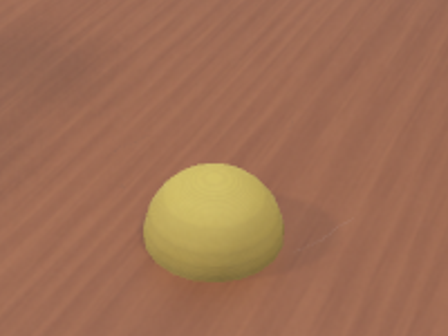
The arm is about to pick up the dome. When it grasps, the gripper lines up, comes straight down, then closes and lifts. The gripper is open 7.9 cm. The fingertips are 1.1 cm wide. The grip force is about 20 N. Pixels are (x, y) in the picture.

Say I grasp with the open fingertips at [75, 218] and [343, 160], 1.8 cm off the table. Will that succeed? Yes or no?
No
